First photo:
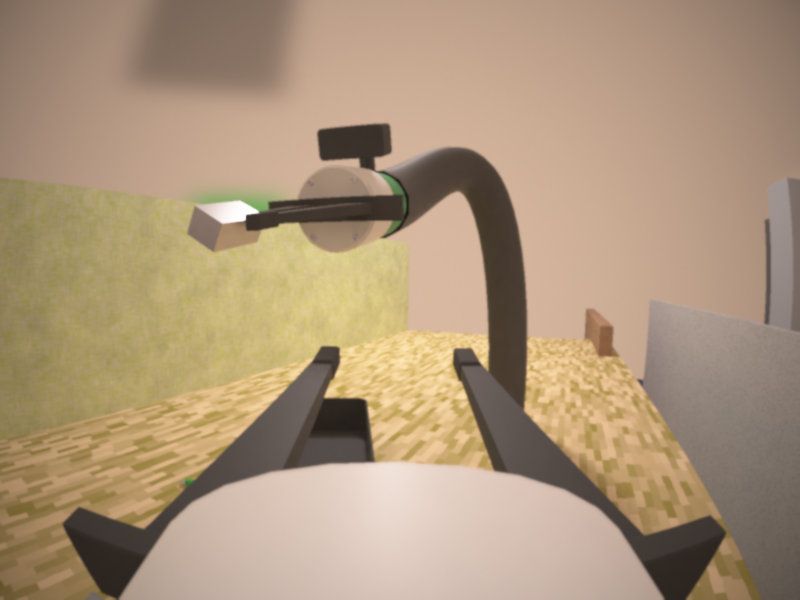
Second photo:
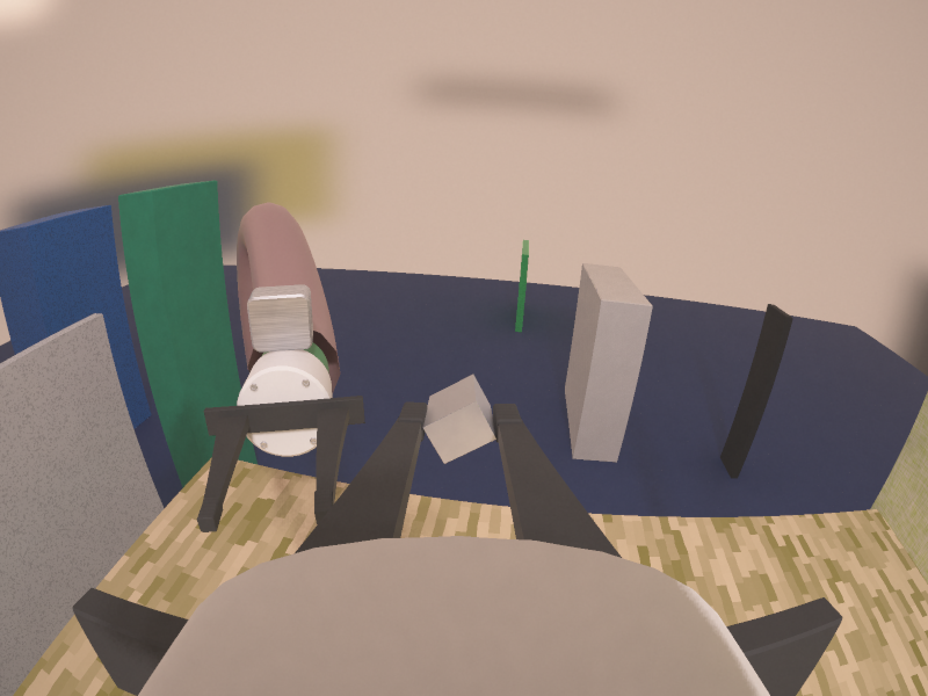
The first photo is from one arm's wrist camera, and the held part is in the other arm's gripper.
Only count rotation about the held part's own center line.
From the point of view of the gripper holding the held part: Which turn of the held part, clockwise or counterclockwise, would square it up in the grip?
clockwise
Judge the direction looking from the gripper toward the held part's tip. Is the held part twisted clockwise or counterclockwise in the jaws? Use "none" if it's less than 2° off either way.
counterclockwise
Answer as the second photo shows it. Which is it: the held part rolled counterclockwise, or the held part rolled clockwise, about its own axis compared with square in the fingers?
counterclockwise
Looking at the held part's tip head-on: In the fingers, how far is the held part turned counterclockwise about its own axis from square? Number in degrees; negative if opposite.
-29
